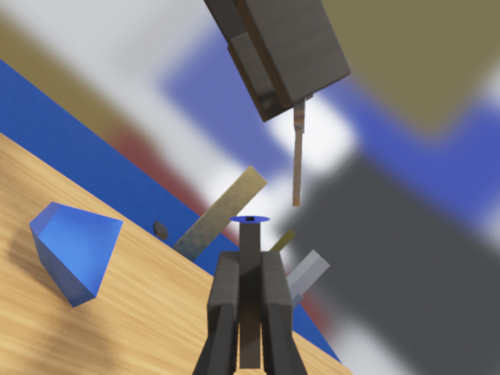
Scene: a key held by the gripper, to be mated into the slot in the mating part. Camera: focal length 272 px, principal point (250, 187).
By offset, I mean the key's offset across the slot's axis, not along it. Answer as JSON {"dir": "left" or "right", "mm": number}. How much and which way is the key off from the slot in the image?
{"dir": "right", "mm": 16.2}

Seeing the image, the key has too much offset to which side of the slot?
The right

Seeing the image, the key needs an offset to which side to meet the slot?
The left

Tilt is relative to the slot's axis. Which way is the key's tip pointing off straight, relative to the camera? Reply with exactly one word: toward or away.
toward

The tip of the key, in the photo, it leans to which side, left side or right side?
left
